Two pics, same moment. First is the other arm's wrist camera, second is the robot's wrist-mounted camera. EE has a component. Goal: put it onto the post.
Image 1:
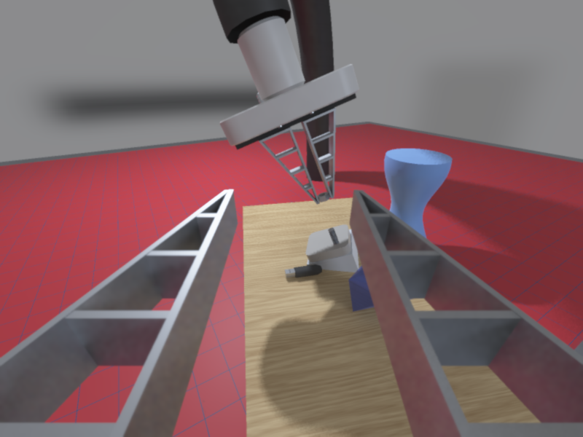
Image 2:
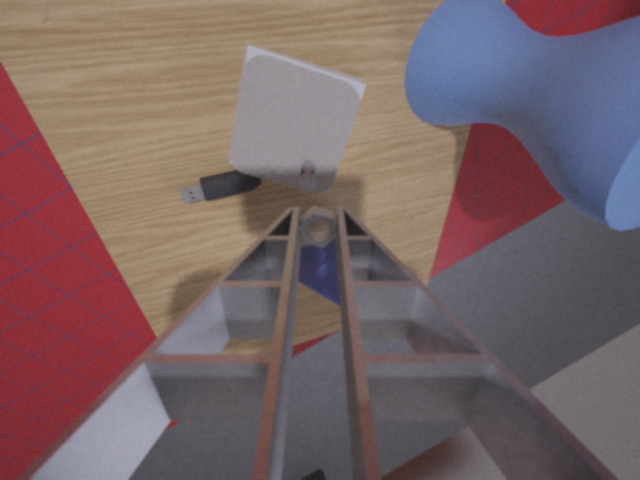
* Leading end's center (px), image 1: (324, 199)
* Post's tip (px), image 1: (330, 229)
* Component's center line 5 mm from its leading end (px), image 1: (322, 195)
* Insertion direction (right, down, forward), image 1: [0.37, 0.85, 0.38]
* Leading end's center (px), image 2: (318, 222)
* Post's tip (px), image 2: (307, 181)
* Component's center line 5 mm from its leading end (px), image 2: (318, 228)
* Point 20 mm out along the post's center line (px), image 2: (305, 198)
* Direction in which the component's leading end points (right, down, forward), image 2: [-0.01, -0.53, 0.85]
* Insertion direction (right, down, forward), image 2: [0.00, -0.53, 0.84]
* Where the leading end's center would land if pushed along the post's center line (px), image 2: (318, 182)
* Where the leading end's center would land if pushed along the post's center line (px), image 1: (334, 227)
